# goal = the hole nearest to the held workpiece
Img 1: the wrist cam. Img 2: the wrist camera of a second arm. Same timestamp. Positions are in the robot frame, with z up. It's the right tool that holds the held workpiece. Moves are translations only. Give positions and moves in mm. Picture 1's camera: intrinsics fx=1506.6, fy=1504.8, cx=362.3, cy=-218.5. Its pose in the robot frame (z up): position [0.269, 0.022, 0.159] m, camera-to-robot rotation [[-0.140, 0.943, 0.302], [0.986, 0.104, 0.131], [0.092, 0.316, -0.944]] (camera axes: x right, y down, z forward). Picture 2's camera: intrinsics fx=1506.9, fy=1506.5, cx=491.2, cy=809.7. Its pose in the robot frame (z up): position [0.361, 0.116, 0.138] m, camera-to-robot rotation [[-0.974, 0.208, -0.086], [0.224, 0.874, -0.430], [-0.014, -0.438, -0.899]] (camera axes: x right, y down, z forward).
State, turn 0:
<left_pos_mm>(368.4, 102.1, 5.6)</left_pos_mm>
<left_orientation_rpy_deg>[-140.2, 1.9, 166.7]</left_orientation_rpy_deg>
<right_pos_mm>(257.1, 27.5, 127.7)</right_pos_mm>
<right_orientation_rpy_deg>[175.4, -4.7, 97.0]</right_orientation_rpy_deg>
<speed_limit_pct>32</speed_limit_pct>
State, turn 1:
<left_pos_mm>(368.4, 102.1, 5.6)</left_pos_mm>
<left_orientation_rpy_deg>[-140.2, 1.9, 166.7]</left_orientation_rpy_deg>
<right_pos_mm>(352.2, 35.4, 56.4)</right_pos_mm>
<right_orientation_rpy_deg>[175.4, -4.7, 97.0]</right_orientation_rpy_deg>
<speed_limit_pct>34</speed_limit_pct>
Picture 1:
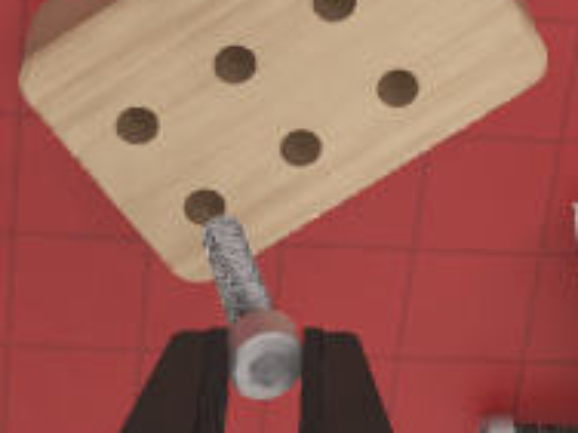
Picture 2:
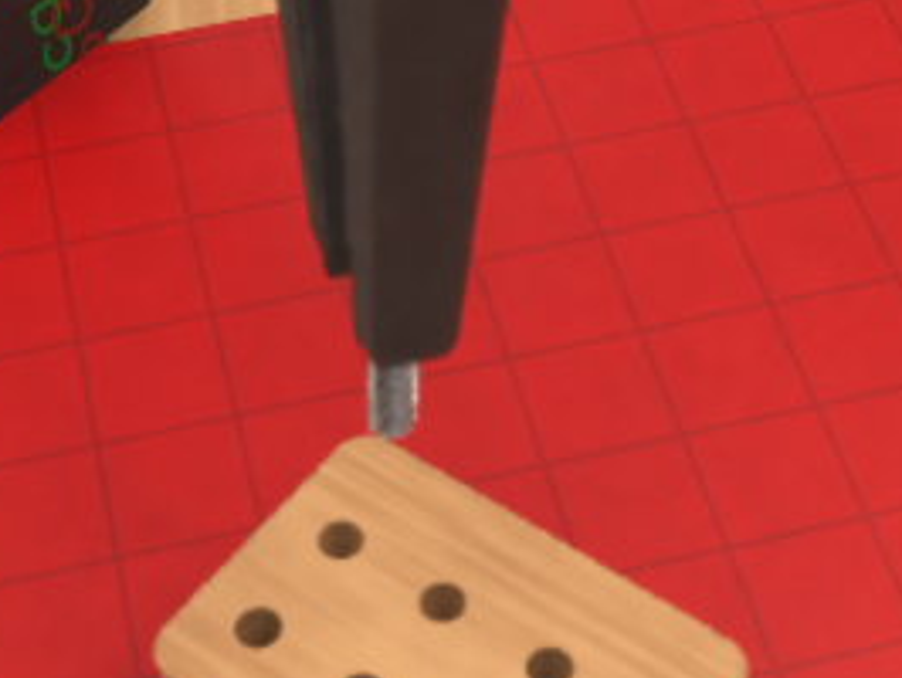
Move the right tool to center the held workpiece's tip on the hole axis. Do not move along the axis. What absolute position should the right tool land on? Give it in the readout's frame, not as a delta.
(349.2, 36.6, 56.4)
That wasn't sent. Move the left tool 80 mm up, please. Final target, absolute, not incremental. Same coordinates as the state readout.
(368.4, 102.1, 85.6)
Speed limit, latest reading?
34%
